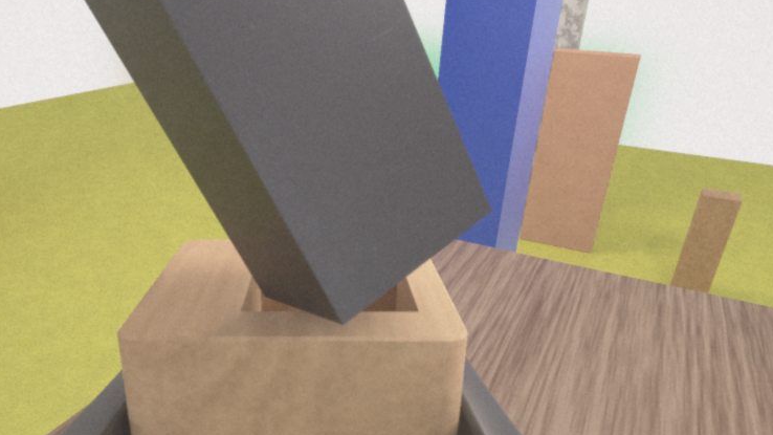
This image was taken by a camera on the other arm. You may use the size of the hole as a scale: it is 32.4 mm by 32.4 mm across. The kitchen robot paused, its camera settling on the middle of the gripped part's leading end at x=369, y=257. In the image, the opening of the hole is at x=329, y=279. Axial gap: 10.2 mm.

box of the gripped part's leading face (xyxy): [264, 211, 492, 325]
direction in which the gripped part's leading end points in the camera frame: [0.45, 0.82, 0.35]
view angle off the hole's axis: 69°
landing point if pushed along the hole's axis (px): x=367, y=310
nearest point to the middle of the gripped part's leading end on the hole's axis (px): x=329, y=232
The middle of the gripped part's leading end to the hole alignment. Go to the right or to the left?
left
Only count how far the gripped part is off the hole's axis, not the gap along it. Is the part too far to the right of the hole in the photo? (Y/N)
Y
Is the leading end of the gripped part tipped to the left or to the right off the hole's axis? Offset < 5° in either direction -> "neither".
right
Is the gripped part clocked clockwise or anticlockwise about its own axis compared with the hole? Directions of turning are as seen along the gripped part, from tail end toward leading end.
anticlockwise
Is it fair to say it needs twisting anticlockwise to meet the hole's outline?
No
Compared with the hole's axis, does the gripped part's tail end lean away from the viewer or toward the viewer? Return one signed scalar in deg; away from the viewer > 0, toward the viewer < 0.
-2
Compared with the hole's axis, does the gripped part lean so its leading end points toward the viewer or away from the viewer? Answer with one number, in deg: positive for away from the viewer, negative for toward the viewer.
2
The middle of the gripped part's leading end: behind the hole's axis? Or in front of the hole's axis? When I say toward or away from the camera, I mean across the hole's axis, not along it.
in front
